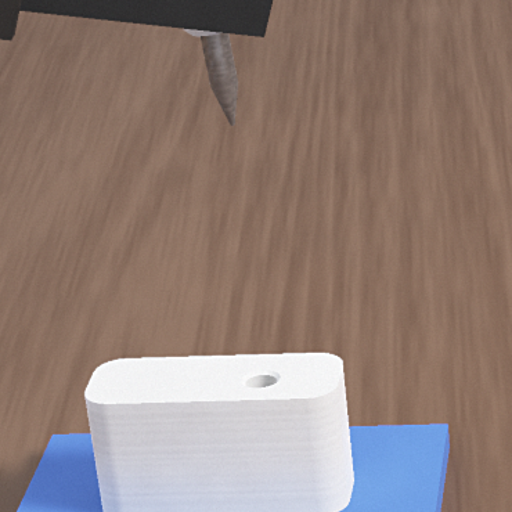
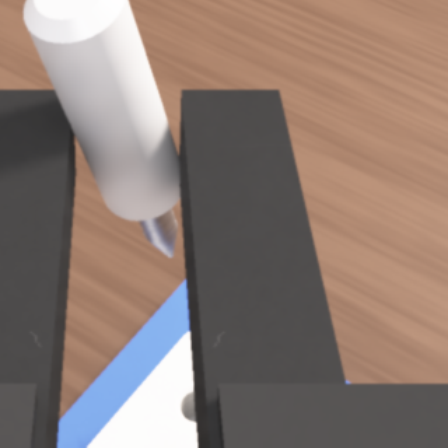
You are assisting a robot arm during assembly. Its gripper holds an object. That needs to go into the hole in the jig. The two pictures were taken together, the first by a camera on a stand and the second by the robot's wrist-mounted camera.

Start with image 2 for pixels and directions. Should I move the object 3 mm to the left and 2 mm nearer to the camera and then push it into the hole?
Not yet. That move goes the wrong way. Swing the object's back end 9° to the right, pivoting on its tip. Shift the object 3 mm to the right and 2 mm nearer to the camera. Then guide it straight in.
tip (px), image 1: (232, 125)
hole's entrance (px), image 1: (260, 378)
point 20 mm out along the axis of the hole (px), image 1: (250, 293)
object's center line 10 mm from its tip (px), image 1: (223, 77)
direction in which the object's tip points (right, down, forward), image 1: [0.16, 0.93, 0.34]
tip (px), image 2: (170, 255)
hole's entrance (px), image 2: (196, 405)
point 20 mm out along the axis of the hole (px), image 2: (194, 361)
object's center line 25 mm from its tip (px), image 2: (138, 171)
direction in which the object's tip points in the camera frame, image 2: [0.22, 0.60, 0.77]
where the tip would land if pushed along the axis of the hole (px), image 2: (181, 396)
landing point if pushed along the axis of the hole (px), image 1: (261, 371)
